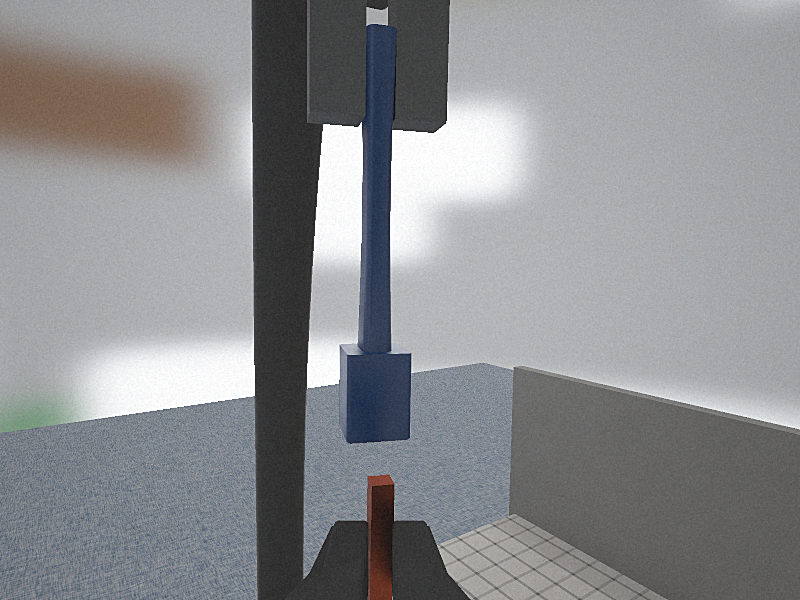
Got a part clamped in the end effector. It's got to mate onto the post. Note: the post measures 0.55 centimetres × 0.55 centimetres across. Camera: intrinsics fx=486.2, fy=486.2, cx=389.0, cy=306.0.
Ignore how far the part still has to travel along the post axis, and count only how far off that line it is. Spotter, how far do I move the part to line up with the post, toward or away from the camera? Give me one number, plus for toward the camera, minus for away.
+3.2 mm
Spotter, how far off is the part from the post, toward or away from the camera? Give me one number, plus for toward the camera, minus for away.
-3.2 mm
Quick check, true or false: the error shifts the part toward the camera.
False
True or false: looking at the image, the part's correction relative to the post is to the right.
True
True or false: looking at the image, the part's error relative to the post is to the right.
False
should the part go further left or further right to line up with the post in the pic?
further right
